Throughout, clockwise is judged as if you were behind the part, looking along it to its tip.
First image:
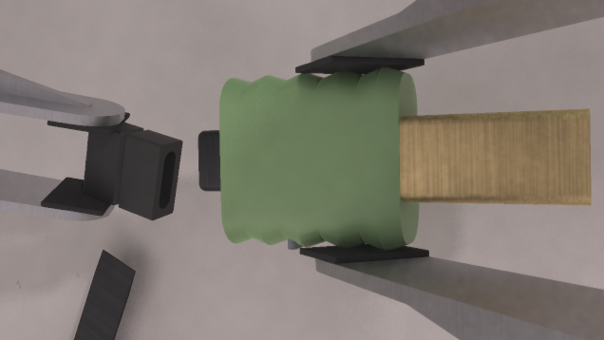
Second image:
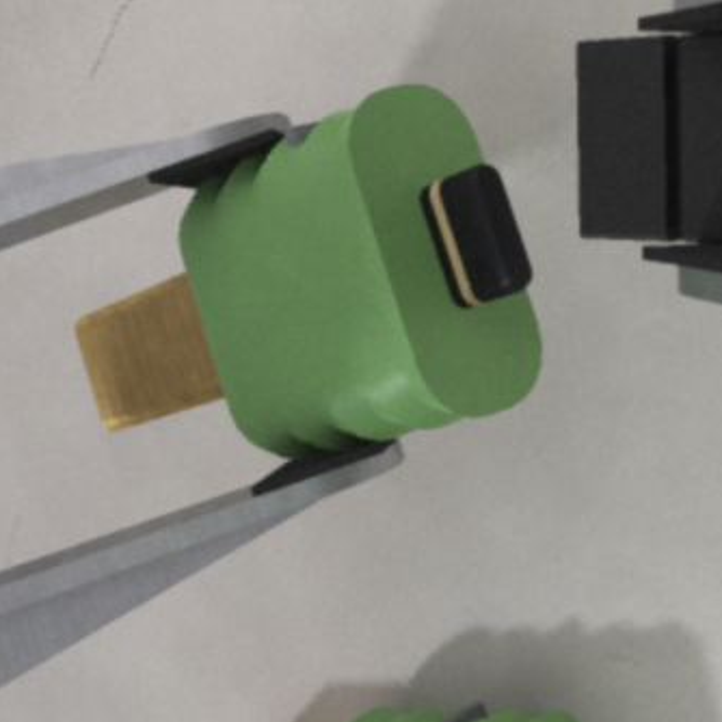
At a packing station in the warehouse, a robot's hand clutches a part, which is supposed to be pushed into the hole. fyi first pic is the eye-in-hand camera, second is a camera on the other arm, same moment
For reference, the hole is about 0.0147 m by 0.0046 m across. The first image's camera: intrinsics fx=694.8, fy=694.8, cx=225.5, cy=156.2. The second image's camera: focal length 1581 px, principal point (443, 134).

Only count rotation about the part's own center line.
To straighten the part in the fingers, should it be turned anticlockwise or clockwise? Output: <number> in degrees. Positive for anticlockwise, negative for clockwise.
-1
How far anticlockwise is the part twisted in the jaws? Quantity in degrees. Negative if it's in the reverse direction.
1
